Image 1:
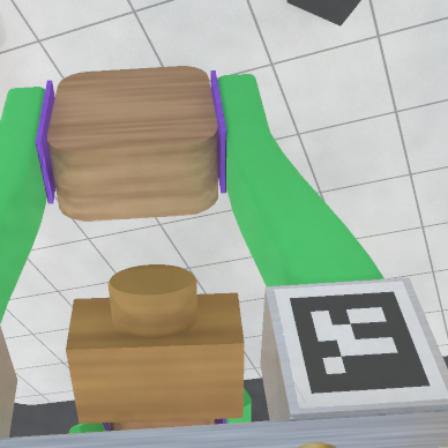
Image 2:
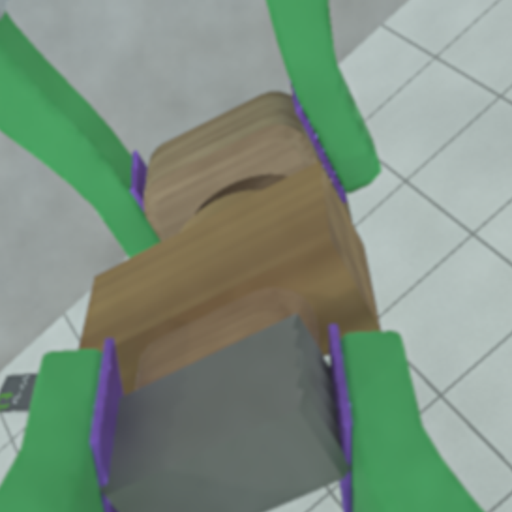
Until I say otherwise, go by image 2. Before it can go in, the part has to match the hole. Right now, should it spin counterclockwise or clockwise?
clockwise
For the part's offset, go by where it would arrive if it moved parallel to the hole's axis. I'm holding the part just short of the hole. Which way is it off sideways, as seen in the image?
Left.
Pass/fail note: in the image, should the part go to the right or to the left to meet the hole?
To the right
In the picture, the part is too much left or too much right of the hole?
Too much left
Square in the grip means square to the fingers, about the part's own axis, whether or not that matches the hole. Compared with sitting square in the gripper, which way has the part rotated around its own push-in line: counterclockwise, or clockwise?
It has rotated counterclockwise, by 25 degrees.
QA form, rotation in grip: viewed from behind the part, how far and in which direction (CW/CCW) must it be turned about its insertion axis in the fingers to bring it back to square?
25° CW
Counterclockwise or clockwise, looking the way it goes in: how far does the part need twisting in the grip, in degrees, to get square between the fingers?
clockwise, 25 degrees
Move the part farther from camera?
Yes
